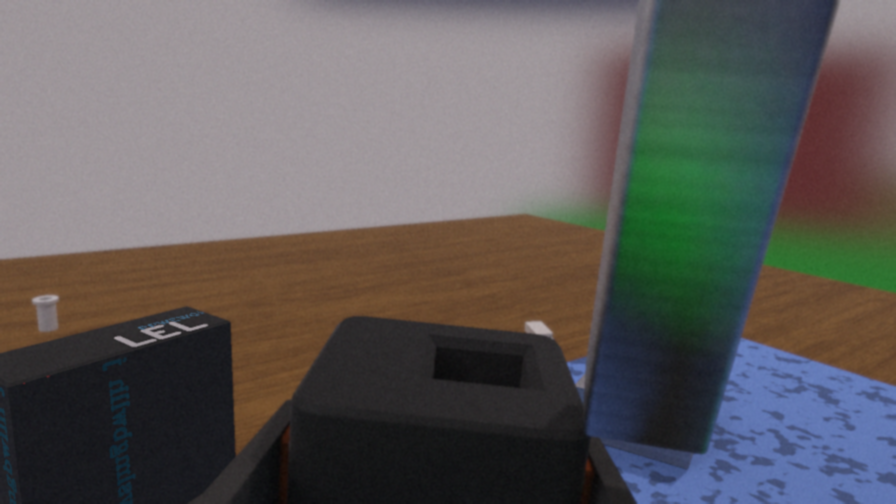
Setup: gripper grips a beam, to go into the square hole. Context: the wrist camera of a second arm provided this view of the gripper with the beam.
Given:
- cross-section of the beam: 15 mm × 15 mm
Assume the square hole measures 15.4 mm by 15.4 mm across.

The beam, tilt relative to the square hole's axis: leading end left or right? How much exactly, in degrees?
right, 1 degree
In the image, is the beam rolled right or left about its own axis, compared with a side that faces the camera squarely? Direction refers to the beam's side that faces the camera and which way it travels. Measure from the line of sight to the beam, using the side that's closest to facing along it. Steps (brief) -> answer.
Across its leading end, its midline runs from (584, 394) to (700, 412)
Square to the camera, that would run from (585, 388) to (701, 419)
So it's rolled about 10° right
=> right
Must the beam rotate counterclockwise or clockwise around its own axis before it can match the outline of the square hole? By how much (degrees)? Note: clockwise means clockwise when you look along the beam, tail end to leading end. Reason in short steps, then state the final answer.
Across its leading end, its midline runs from (584, 394) to (700, 412)
Matched to the square hole, that would run from (584, 400) to (698, 405)
So it's rolled about 10° clockwise
=> counterclockwise, 10 degrees
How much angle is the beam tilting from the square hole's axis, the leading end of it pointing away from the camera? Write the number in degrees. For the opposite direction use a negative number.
+17
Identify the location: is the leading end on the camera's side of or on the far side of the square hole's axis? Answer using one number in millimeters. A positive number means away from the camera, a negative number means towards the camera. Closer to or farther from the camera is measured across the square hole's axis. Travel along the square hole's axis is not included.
-13.0
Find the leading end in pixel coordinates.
(641, 403)
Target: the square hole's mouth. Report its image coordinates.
(481, 359)
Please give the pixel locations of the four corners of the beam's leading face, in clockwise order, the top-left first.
(585, 359), (694, 375), (709, 455), (582, 434)
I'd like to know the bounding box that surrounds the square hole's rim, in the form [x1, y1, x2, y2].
[431, 338, 533, 385]
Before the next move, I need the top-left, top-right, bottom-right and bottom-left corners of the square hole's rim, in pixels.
(437, 338), (524, 347), (533, 385), (431, 374)
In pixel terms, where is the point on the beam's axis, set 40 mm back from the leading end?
(704, 104)
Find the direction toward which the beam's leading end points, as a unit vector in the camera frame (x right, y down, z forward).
[-0.01, 0.88, 0.48]
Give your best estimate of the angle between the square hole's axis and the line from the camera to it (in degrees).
68 degrees
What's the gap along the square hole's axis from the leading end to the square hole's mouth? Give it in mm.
3.3 mm
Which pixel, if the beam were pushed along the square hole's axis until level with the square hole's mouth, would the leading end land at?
(637, 425)
